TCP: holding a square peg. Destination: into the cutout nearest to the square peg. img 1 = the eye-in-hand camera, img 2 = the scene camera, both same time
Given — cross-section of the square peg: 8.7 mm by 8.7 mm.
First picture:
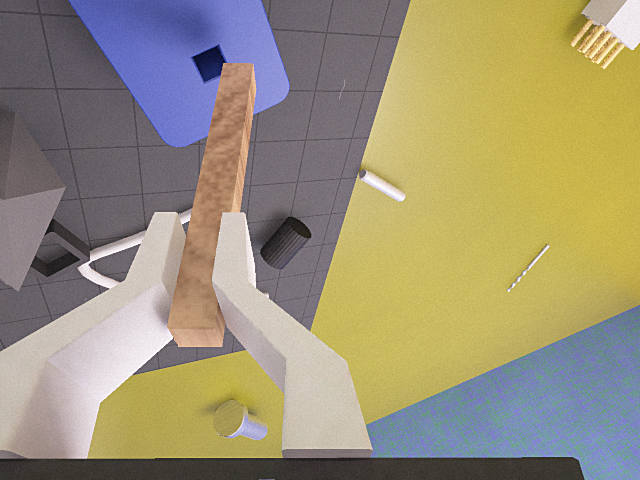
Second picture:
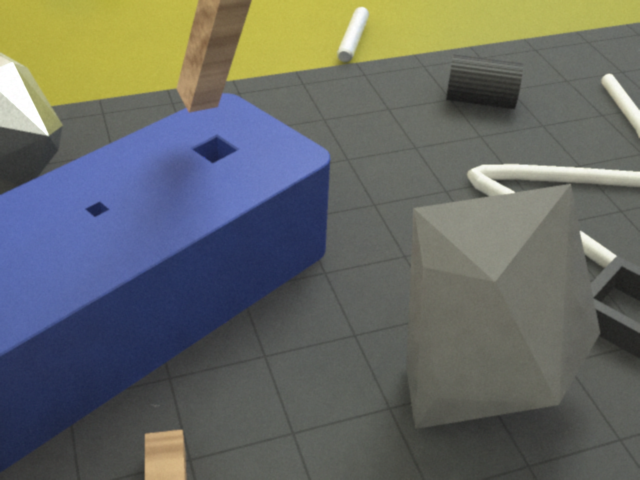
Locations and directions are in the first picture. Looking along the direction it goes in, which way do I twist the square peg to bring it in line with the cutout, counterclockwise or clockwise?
Twist it 15° counterclockwise.
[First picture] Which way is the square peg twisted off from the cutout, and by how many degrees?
Clockwise, 15°
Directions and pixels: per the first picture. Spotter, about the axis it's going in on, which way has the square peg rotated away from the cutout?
Clockwise
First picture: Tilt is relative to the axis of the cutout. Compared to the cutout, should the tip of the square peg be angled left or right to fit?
Left.
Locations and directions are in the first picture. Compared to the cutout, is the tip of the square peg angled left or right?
Right.
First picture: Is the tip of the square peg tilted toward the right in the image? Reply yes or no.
yes
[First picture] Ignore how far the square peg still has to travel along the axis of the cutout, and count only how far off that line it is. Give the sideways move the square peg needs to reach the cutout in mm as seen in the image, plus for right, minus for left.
-6.4 mm
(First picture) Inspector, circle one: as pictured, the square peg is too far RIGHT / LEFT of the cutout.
Right
